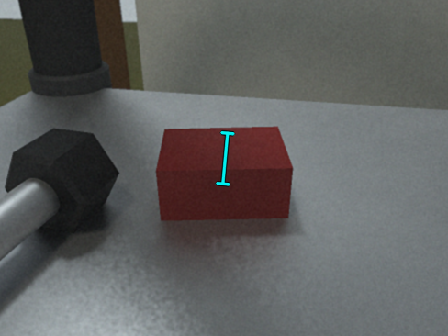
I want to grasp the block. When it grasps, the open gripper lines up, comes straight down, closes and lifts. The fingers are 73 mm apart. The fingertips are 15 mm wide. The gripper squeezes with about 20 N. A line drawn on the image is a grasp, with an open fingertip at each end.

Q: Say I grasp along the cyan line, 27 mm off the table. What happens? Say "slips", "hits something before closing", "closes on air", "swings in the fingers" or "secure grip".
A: secure grip
